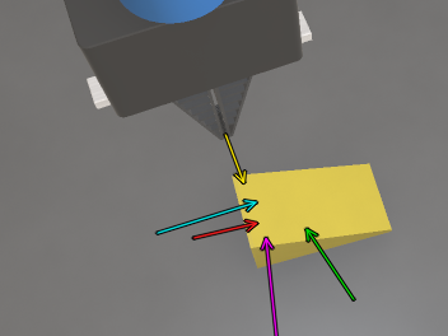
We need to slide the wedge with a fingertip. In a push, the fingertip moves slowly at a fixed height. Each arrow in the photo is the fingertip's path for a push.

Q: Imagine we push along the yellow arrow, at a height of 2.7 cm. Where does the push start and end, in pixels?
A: From (225, 134) to (243, 182)

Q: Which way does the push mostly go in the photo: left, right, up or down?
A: down

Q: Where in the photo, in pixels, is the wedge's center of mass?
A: (295, 213)

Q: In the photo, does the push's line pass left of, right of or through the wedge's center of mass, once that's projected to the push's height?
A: Left of it

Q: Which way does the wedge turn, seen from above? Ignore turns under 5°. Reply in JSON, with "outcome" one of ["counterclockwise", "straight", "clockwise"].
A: {"outcome": "counterclockwise"}
